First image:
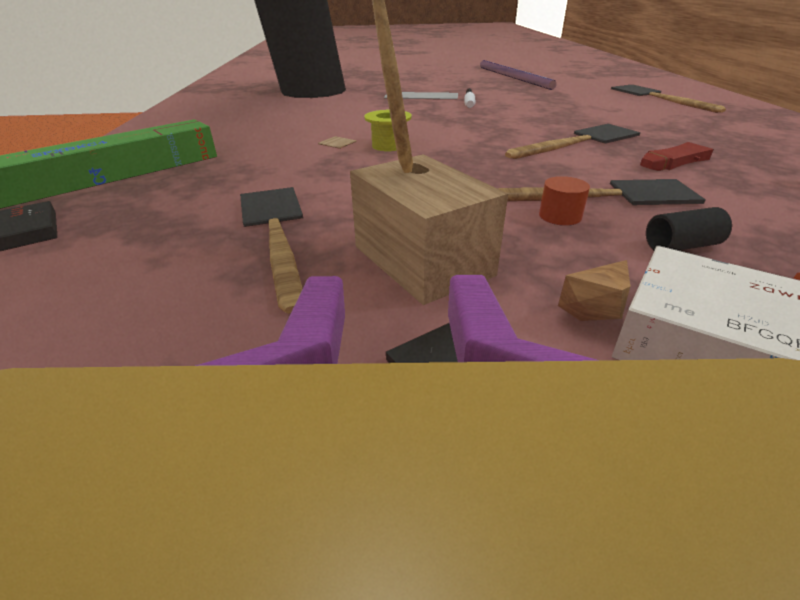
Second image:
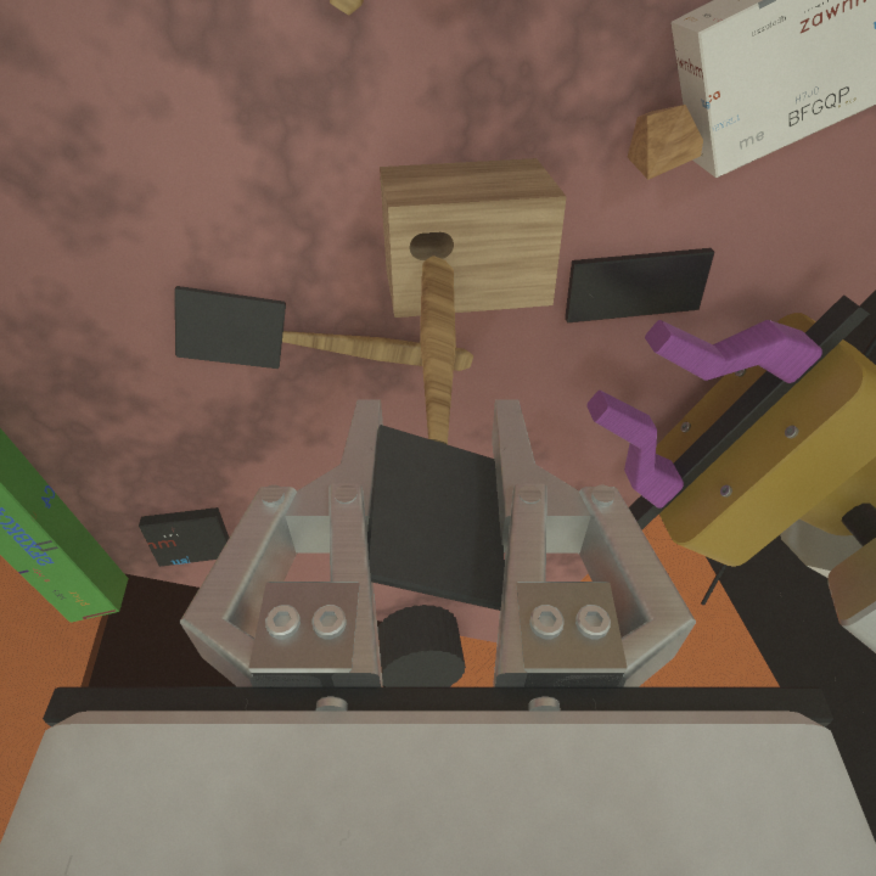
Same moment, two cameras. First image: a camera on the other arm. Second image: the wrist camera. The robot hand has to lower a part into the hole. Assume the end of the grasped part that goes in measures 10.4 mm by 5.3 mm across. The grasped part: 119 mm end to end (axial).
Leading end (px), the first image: (407, 170)
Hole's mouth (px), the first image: (415, 168)
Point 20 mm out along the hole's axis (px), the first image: (415, 119)
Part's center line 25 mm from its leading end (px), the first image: (396, 107)
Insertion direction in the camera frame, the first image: [0.01, 0.81, 0.59]
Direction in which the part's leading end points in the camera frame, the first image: [0.18, 0.83, 0.53]
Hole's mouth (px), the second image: (431, 246)
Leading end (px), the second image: (437, 262)
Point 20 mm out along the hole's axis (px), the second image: (440, 275)
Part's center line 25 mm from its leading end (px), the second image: (437, 308)
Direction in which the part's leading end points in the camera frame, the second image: [0.00, -0.73, 0.68]
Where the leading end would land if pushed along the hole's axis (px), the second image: (437, 261)
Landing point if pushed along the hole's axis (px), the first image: (407, 172)
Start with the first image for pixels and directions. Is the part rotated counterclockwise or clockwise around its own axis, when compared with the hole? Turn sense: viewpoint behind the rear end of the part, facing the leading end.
Clockwise
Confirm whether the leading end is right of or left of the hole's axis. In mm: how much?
3 mm left
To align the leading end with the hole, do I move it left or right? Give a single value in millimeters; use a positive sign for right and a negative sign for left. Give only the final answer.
+3
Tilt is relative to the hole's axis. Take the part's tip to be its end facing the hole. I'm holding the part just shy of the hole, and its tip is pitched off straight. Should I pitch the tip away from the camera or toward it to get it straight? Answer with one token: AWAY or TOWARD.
AWAY
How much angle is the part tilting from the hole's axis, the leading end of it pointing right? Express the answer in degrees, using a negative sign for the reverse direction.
+10
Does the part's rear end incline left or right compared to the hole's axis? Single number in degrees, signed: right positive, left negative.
-10
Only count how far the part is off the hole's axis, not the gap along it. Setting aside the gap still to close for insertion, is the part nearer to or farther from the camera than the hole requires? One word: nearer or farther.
nearer
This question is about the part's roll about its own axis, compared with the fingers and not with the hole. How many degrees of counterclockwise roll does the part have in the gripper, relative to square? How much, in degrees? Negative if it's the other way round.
-24
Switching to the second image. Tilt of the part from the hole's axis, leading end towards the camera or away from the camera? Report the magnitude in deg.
4° towards
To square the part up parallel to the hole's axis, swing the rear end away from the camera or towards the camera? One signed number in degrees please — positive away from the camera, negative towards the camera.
-4
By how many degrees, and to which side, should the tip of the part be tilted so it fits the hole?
9° to the left
